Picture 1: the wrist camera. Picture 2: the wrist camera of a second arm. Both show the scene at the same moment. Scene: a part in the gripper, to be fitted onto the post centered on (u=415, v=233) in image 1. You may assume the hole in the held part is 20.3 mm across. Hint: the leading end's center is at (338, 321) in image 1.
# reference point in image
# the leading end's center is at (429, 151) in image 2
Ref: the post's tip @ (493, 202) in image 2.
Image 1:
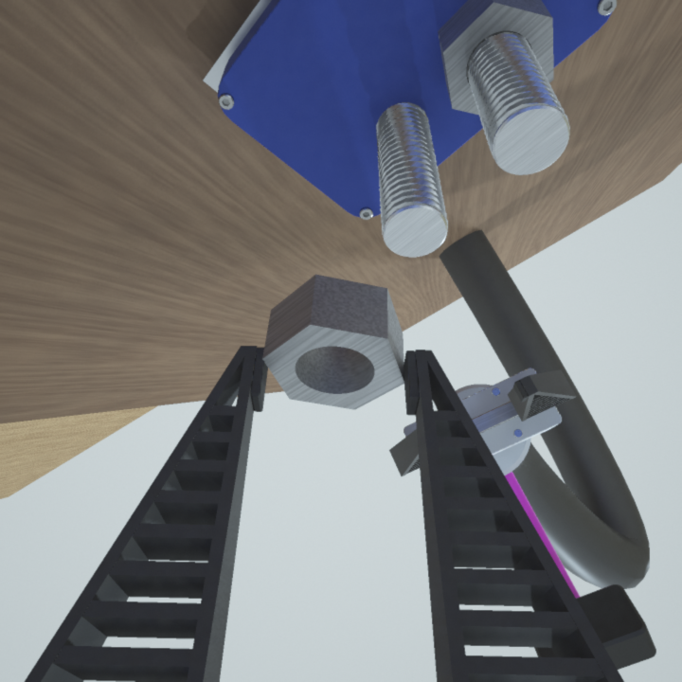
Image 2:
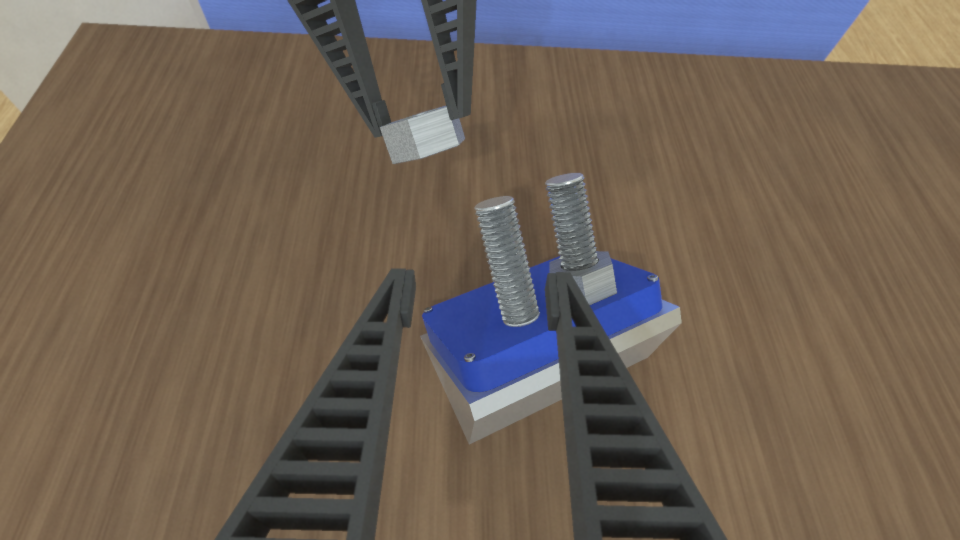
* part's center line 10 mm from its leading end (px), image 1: (336, 349)
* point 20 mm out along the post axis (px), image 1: (420, 279)
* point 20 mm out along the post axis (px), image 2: (483, 160)
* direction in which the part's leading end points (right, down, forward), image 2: [0.28, 0.89, 0.35]
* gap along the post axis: 0.030 m
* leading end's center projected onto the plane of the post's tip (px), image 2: (446, 211)
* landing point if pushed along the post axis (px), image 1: (339, 251)

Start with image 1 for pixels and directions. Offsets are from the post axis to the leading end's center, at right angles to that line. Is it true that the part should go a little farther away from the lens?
No

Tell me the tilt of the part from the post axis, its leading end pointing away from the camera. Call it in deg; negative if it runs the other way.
-1

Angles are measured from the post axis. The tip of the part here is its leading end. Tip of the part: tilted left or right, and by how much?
Right by 2°

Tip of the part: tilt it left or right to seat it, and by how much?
Left by 2°

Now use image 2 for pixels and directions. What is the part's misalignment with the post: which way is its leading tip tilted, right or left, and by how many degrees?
Right, 2 degrees

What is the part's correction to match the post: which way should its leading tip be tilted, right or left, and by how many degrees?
Left, 2 degrees
